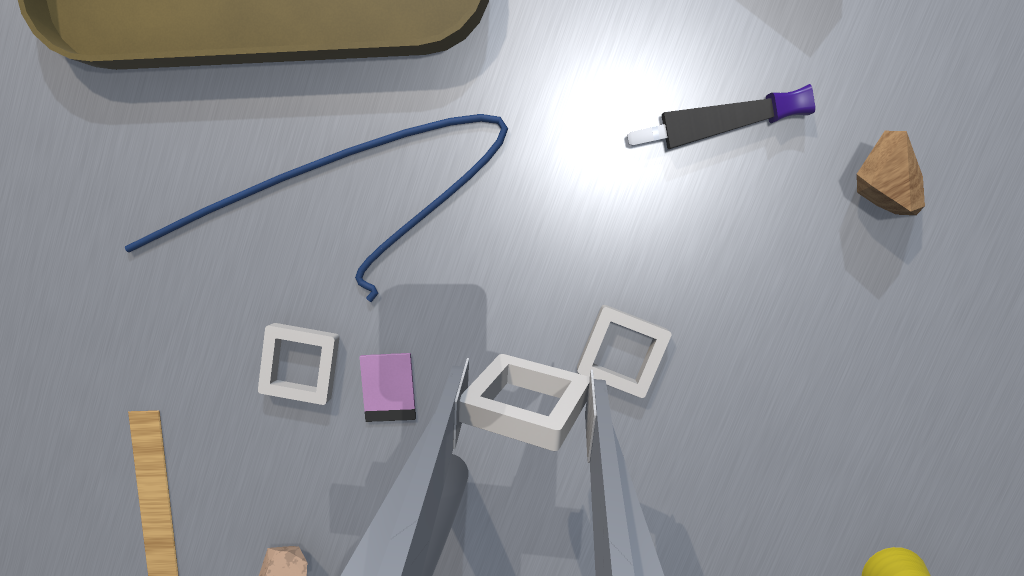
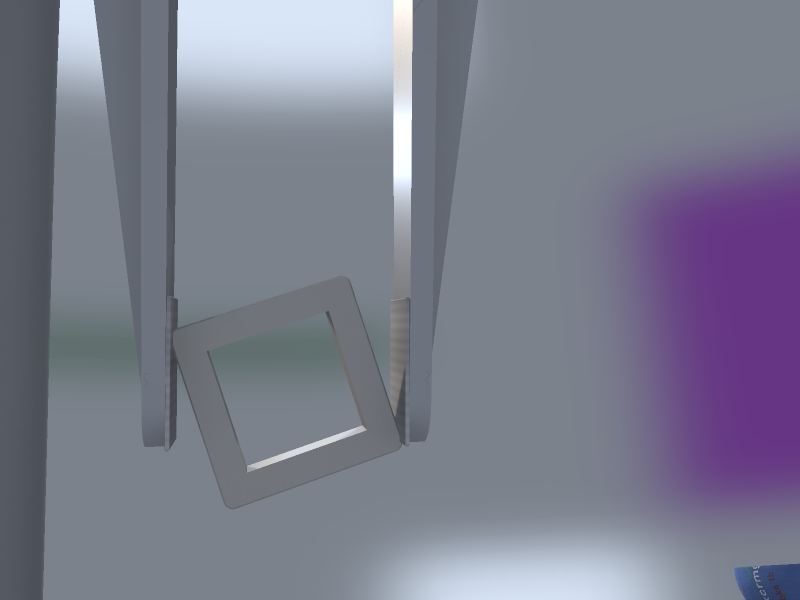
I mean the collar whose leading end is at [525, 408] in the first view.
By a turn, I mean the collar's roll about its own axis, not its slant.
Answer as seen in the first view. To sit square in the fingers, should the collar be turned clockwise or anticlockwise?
Anticlockwise

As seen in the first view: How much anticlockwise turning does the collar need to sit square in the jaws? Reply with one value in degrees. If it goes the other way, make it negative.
18

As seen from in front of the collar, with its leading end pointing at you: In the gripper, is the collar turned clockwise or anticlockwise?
Anticlockwise

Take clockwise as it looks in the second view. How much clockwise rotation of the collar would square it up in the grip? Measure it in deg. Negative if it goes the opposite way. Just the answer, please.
18
